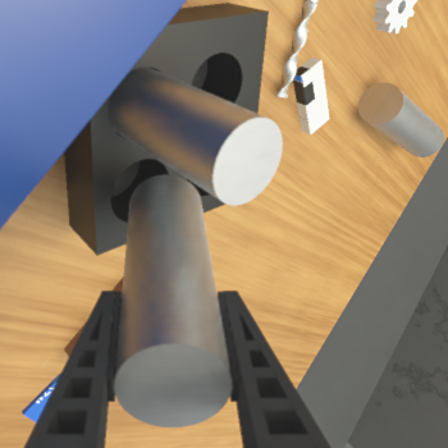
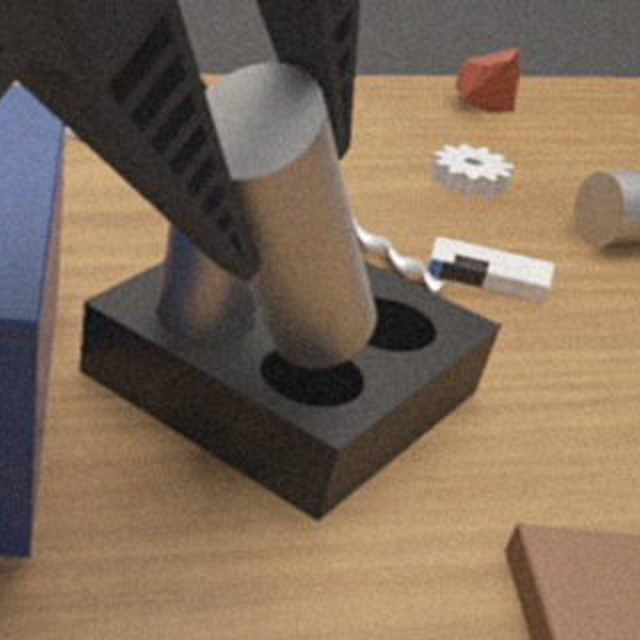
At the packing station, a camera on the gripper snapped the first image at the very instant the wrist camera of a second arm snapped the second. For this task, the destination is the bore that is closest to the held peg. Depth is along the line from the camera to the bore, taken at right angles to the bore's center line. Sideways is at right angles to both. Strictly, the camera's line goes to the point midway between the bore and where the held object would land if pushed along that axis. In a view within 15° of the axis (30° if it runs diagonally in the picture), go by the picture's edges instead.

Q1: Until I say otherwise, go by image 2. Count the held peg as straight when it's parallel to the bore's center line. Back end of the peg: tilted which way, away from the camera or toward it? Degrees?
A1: Toward the camera, 31°

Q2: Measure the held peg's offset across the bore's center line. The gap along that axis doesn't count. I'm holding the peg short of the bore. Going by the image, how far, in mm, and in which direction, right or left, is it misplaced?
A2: 1.0 mm, left

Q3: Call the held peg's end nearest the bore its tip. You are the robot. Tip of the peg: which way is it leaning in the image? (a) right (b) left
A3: a

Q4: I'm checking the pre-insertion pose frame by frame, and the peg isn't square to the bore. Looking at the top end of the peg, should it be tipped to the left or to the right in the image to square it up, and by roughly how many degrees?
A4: To the right, about 16°

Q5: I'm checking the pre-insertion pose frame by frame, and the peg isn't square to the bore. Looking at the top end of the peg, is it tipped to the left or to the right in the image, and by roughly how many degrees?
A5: To the left, about 16°
